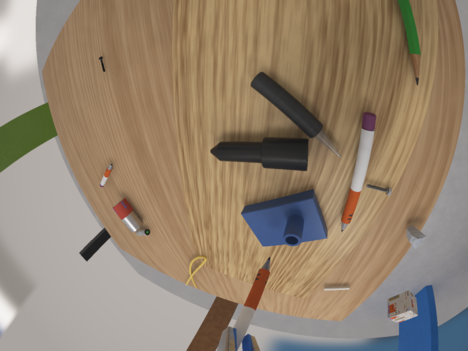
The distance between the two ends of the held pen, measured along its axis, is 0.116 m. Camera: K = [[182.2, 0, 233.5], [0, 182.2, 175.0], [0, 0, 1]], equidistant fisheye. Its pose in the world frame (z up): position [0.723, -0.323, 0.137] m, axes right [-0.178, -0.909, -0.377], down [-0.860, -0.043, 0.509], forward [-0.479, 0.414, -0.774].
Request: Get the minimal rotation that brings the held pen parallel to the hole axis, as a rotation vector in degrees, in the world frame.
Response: [1, 0, 0]
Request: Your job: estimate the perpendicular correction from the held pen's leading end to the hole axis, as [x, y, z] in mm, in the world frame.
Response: [20.9, -18.5, 0.0]
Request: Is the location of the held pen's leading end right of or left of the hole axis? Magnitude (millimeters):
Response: 15.0 mm left
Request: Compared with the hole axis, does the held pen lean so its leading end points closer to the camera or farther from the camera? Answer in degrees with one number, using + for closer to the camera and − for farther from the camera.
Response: 0
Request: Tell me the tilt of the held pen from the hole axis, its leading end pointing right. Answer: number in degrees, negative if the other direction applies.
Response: +1
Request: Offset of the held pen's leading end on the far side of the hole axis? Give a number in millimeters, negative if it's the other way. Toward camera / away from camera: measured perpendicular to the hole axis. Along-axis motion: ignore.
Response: +23.6
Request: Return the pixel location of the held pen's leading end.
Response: (269, 257)
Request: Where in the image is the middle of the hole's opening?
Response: (291, 240)
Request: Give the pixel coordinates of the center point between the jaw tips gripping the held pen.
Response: (239, 333)
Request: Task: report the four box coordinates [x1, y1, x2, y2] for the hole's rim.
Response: [285, 236, 298, 244]
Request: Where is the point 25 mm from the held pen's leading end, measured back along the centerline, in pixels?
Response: (261, 279)
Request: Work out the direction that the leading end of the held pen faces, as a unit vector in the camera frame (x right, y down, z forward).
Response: [0.40, -0.50, 0.77]
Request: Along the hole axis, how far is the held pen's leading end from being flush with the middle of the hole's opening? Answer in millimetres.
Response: 6.3 mm
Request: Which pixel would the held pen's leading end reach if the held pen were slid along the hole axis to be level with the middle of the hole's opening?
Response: (271, 251)
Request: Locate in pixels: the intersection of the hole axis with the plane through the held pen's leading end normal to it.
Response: (290, 246)
